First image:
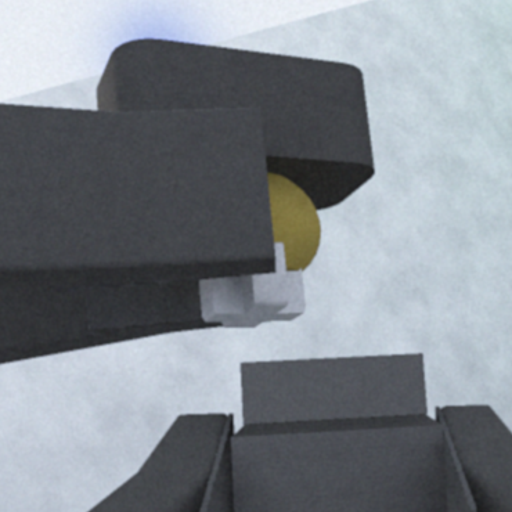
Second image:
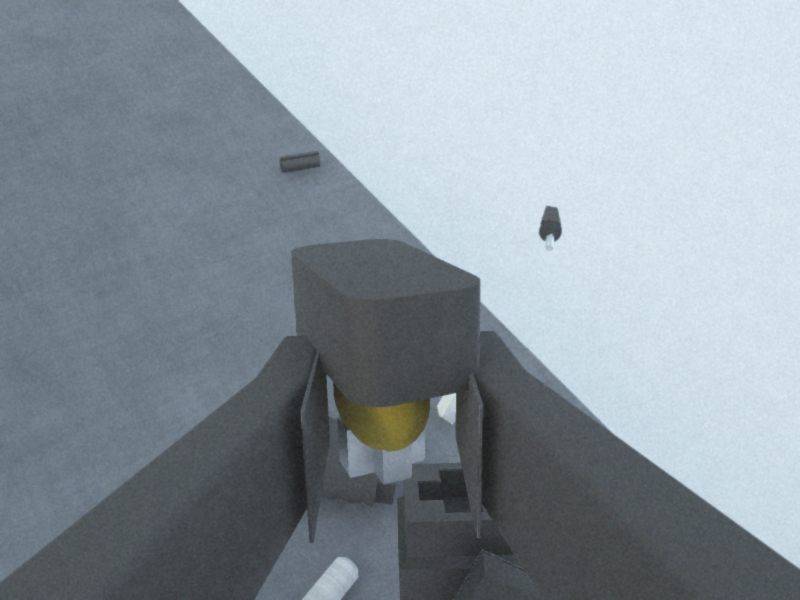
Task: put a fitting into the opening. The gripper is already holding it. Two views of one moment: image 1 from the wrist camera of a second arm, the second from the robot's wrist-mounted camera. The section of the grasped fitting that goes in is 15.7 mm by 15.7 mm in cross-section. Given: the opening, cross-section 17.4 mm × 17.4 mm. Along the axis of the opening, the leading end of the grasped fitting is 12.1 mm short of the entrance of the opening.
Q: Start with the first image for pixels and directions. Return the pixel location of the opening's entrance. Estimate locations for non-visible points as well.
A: [327, 372]

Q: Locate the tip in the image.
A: [255, 317]

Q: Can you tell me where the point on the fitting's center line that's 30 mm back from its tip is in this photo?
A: [237, 141]

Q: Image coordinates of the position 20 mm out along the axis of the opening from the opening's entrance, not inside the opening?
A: [319, 237]

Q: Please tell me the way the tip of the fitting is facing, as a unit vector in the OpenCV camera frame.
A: [0.11, 0.98, -0.15]

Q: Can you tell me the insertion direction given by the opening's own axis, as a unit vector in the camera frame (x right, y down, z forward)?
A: [0.06, 0.99, -0.15]

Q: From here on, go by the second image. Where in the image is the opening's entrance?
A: [459, 489]

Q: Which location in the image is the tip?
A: [382, 462]

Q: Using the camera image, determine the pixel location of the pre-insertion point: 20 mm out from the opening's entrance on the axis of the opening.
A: [459, 402]

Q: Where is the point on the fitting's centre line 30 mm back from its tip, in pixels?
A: [378, 316]

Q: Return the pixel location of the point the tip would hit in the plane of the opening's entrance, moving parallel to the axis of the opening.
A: [384, 517]

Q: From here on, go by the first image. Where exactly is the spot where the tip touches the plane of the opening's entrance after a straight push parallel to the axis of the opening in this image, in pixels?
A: [258, 392]

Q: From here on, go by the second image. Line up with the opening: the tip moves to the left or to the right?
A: right

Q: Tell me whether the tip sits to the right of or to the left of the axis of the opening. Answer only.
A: left

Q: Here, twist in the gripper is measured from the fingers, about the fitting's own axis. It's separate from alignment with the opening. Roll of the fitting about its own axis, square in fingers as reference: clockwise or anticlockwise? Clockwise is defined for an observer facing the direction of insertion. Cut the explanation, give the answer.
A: anticlockwise

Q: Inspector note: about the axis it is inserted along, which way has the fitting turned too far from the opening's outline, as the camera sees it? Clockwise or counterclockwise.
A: counterclockwise

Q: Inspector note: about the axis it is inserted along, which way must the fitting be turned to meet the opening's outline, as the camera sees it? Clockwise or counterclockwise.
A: clockwise

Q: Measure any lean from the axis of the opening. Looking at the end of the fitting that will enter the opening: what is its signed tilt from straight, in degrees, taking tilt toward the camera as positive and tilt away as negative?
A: -3°

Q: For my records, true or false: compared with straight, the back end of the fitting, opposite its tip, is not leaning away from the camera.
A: True

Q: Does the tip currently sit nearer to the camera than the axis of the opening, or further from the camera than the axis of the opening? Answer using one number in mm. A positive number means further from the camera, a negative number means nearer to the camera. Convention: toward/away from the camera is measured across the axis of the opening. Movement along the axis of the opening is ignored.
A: -10.9

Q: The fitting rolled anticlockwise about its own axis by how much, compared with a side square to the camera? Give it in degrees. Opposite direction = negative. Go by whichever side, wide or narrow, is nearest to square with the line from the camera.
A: 21
